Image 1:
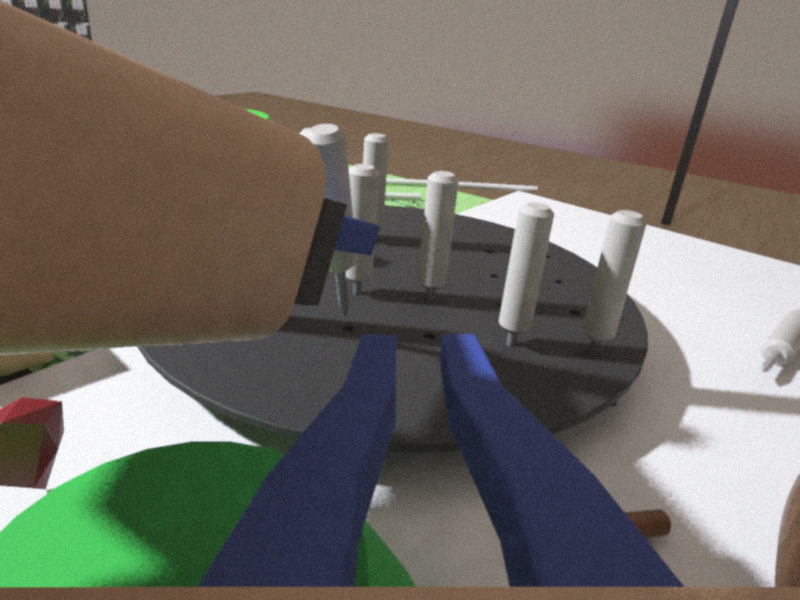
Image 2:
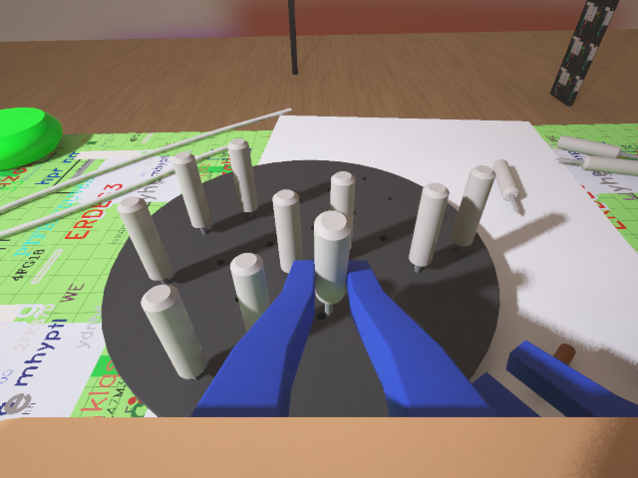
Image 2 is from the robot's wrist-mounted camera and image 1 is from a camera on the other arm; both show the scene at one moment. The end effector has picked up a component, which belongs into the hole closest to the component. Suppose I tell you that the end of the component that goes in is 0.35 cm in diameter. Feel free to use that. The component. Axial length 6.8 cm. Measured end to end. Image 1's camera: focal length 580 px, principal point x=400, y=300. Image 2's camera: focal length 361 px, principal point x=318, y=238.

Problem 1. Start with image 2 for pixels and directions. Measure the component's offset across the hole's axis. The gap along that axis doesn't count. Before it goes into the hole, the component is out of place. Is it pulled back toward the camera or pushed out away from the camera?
Pulled back
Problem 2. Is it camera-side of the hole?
Yes.
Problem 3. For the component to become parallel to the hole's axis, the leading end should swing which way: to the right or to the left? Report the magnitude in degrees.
Right, 1°
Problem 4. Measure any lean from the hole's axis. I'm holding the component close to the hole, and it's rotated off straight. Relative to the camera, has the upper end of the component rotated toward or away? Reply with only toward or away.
toward
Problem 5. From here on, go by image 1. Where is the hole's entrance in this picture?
x=348, y=328
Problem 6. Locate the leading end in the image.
x=345, y=316
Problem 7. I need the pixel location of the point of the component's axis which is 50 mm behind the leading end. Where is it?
x=330, y=187
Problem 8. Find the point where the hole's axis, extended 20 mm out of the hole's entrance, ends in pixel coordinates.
x=350, y=279
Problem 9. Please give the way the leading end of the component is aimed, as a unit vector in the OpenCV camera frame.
[0.03, 0.79, 0.62]
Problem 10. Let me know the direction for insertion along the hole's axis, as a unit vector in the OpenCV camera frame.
[-0.08, 0.89, 0.45]
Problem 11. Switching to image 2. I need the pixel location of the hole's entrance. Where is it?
x=321, y=316
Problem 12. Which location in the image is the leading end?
x=328, y=315
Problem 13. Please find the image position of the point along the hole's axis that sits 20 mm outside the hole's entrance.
x=320, y=288
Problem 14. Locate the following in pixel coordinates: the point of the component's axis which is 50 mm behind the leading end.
x=331, y=254
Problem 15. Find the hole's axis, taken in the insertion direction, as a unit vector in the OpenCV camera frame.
[0.02, 0.75, 0.66]
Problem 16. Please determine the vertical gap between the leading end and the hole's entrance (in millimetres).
9 mm
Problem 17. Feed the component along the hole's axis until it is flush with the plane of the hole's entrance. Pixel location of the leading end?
x=328, y=327
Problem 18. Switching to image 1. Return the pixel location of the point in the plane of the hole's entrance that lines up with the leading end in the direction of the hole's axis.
x=344, y=338
